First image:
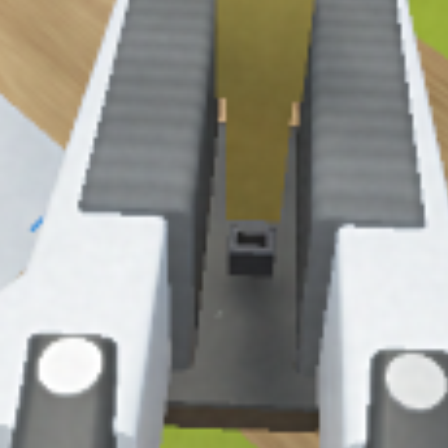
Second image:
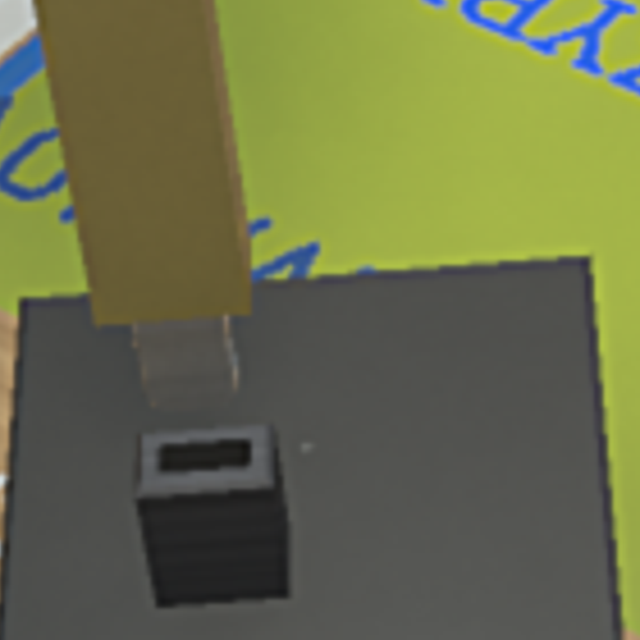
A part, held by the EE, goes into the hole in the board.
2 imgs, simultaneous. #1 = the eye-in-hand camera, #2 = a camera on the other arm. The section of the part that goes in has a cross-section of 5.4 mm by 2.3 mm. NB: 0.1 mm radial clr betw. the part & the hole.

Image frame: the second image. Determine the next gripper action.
It's lined up and straight, so slide it straight in.
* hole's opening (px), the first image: (251, 239)
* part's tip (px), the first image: (252, 227)
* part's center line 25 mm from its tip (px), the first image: (256, 160)
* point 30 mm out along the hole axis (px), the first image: (256, 158)
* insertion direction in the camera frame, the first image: [-0.06, 0.56, 0.83]
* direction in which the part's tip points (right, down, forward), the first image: [-0.06, 0.55, 0.83]
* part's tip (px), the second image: (194, 400)
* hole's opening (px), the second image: (204, 455)
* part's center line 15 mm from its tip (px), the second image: (162, 215)
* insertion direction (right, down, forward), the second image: [0.04, 0.73, 0.68]
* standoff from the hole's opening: 5 mm
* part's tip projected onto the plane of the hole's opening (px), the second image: (204, 456)
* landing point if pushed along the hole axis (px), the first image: (252, 239)
